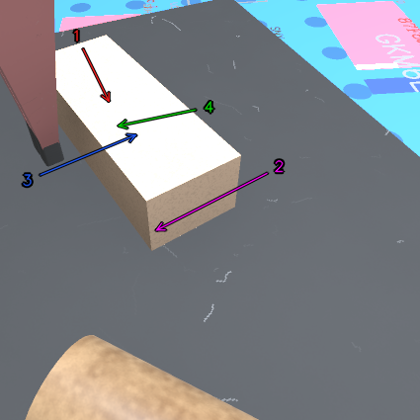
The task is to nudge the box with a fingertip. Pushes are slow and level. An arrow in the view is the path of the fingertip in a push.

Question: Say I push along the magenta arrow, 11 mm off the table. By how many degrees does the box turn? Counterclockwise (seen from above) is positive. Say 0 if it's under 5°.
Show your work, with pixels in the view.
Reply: The push goes from (267, 173) to (156, 230).
In the view, it goes mostly left.
The center of mass is at (125, 126). Projected to the push's height, it's at (126, 135).
The push's line passes below the center of mass.
Pushing left, below the center of mass, turns it clockwise.
Answer: -31
